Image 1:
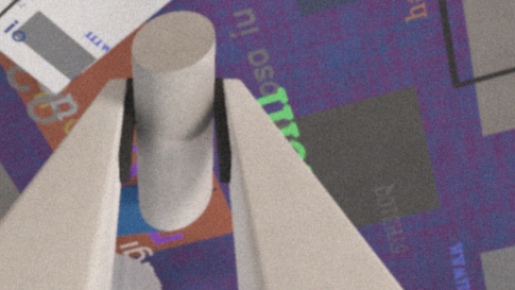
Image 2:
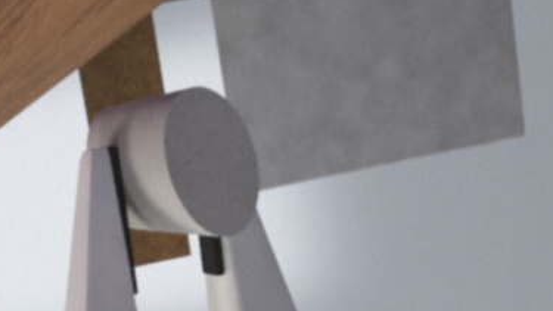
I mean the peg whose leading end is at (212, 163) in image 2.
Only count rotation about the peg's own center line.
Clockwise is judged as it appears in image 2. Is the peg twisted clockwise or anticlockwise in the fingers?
anticlockwise
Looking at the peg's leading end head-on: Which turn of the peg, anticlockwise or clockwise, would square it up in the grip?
clockwise
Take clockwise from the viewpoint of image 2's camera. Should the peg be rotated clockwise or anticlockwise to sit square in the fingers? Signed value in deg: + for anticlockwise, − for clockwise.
-13
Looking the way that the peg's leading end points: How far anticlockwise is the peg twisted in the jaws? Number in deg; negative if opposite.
-13
